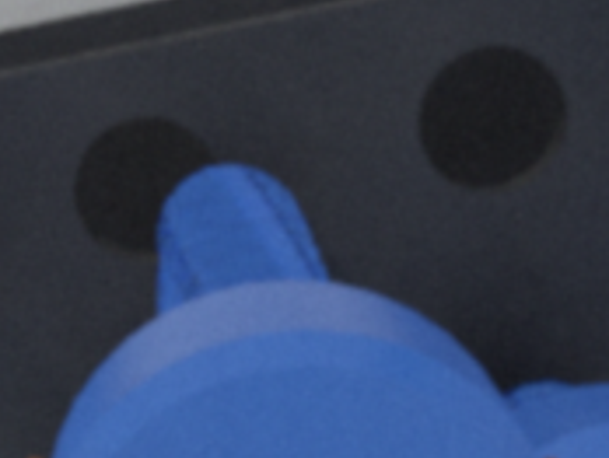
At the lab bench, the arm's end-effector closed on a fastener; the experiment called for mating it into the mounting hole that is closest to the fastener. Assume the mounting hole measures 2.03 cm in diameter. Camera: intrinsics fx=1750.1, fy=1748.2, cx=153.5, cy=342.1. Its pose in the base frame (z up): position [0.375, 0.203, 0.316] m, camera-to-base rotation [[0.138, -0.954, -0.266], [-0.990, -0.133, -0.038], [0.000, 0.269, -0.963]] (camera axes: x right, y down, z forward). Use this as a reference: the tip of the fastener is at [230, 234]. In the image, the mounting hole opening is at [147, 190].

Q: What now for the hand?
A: Shift the fastener 11.4 mm left and 5.5 mm toward the top of the picture. Then guide it straight in.
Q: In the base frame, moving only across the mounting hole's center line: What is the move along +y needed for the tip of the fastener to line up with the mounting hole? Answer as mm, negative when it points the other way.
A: 12.0
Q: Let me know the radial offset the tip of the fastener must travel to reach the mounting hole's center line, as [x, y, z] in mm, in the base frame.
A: [3.8, 12.0, 0.0]
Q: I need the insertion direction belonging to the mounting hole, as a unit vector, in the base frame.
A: [0.00, 0.00, -1.00]
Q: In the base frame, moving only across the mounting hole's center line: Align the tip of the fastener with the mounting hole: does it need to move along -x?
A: no
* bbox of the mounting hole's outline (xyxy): [74, 117, 221, 262]
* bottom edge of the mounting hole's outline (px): [147, 262]
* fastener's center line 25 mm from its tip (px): [239, 277]
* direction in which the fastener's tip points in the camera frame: [0.00, -0.27, 0.96]
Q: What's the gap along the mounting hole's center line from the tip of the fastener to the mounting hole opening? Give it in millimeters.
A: Hard to tell when looking along the axis: probably 0 to 19 mm. A side view would help.
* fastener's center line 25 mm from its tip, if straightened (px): [239, 277]
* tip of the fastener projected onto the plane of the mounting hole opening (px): [229, 229]
